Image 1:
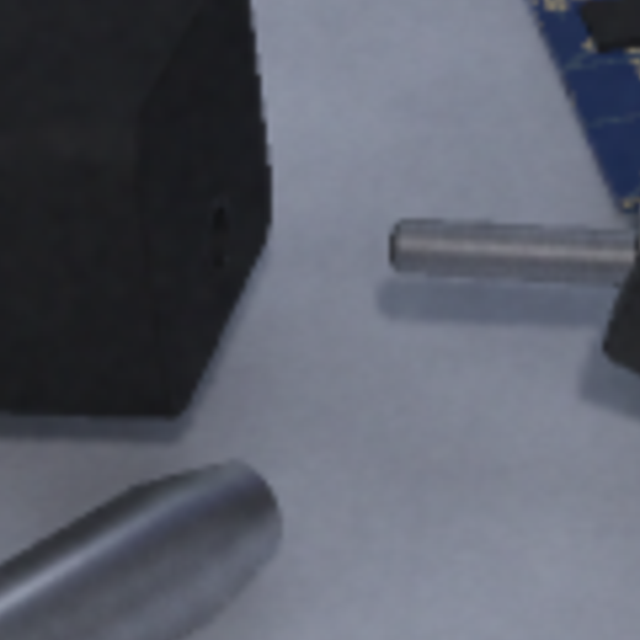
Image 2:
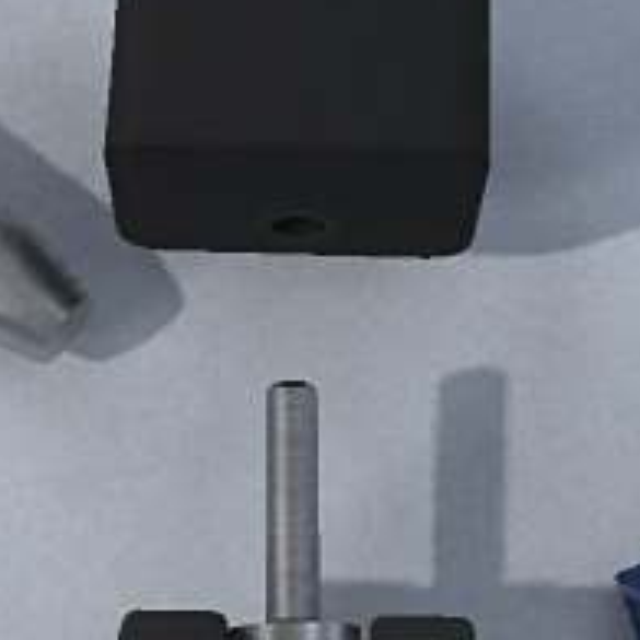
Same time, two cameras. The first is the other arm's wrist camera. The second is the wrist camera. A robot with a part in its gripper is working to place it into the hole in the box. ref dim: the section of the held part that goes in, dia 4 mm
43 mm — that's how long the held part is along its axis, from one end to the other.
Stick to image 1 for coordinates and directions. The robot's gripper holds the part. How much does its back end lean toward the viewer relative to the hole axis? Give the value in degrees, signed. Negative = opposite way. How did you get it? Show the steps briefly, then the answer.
Tip at (392, 245)
10 mm back along its center line: (532, 253)
If it were straight, that would be at (530, 249)
The difference has a component of 2.0 px away from the viewer
At about 2.76 px/mm, that's 2.0 / 2.76 = 0.7 mm
Its back end leans asin(0.7 / 10) = 4° that way, so its tip points toward the viewer
Answer: -4
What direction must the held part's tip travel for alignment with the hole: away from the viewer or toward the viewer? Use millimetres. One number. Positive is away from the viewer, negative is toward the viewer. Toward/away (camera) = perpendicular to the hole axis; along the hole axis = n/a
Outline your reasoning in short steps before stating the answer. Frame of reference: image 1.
Image 1: tip at (392, 245), hole at (219, 238)
Image 2: tip at (291, 384), hole at (298, 226)
Let g be the gap along the axis, d the offset away from image 1's camera, and s the offset downward in image 1
s ≈ 0.2 mm
In image 1 it looks 12.2 mm out along the axis: 0.96 g + 0.28 d = 12.2
In image 2 it looks 0.0 mm across the axis (right is positive): 0.85 d - 0.53 s = 0.0
Solving: g = 12.7 mm, d = 0.1 mm
Answer: -0.1
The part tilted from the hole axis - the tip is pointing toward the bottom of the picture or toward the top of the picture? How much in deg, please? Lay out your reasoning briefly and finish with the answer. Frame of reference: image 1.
Tip at (392, 245)
10 mm back along its center line: (532, 253)
If it were straight, that would be at (530, 249)
The difference has a component of 4.1 px toward the bottom of the picture
At about 14.31 px/mm, that's 4.1 / 14.31 = 0.3 mm
Its back end leans asin(0.3 / 10) = 2° that way, so its tip points toward the top of the picture
Answer: up, 2°
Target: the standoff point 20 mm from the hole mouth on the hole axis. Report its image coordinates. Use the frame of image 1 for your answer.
(493, 245)
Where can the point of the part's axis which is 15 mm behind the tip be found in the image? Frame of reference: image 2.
(292, 587)
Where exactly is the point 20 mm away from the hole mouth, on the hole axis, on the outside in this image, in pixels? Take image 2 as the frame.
(287, 479)
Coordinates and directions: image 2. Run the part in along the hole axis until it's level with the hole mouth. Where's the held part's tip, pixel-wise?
(297, 227)
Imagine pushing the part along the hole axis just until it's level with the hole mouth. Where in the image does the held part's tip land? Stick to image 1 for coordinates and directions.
(219, 240)
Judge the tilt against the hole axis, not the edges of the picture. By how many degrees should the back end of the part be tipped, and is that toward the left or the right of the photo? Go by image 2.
3°, toward the left.
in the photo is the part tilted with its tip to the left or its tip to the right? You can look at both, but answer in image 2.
left
